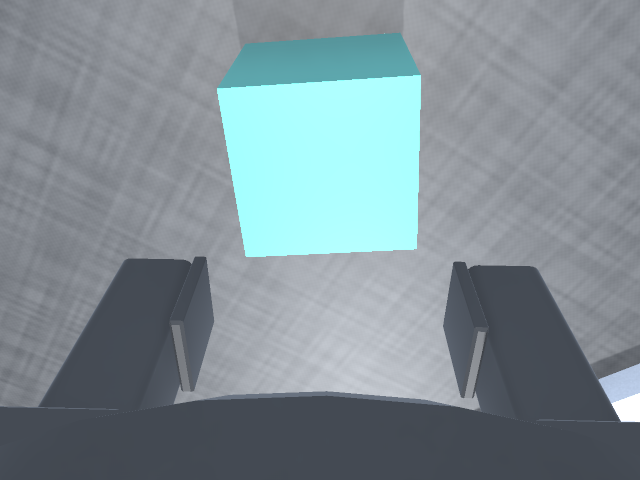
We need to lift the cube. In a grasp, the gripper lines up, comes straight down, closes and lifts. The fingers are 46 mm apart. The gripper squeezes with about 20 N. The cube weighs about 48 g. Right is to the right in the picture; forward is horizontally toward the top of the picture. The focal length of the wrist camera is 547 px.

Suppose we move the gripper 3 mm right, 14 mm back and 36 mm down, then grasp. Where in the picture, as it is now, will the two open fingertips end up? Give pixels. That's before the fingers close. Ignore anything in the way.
(252, 249) and (427, 253)

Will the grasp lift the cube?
No.
